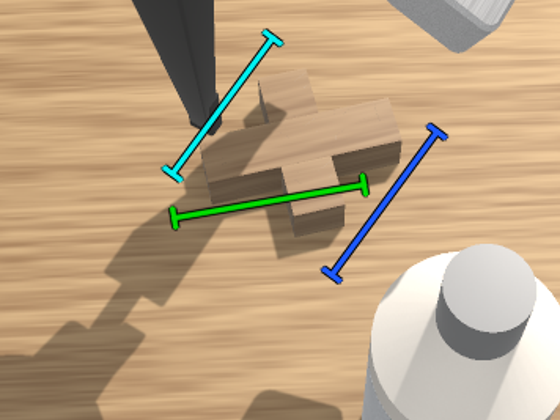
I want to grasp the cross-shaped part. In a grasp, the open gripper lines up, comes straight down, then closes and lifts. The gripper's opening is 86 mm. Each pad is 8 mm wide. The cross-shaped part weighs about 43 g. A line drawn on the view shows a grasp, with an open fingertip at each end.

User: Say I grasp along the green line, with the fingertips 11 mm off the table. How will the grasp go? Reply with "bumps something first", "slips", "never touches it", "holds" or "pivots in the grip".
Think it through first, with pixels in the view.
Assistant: Open fingertips: (174, 218) and (364, 184)
Way in: clear.
The fingers overlap it by 12 mm from their tips.
Width at the pads: 24 mm
Once gripped, the pads press on it about 10° from head-on.
Weight: about 43 g
Center of mass: (300, 151), 22 mm horizontally from the middle of where it's gripped
The pads can hold that.
Answer: holds
